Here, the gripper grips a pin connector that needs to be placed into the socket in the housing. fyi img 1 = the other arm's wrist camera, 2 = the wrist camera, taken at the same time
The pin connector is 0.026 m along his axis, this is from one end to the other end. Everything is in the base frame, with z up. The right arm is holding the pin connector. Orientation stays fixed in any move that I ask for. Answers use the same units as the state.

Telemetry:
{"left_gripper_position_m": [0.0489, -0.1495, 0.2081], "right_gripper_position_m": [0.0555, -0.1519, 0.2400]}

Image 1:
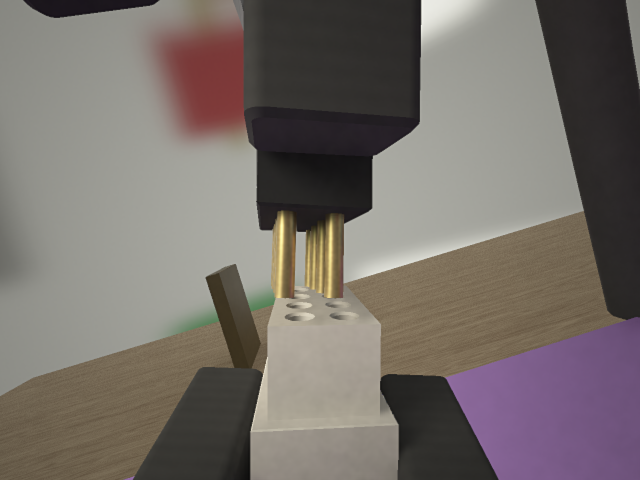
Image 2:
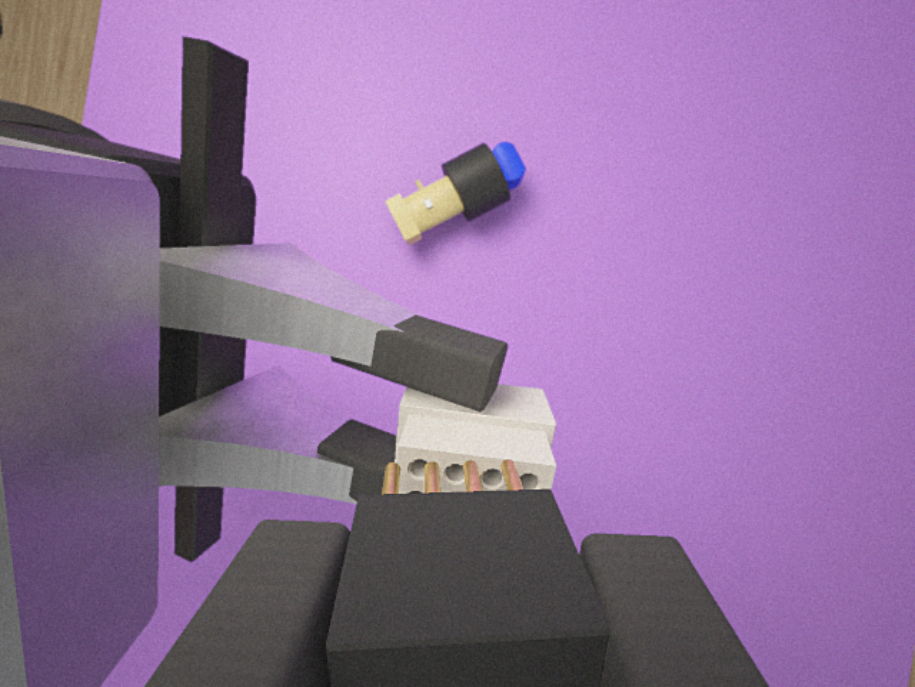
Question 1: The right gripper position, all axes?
[0.0555, -0.1519, 0.2400]

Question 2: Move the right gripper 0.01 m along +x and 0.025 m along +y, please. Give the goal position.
[0.0655, -0.1269, 0.2400]
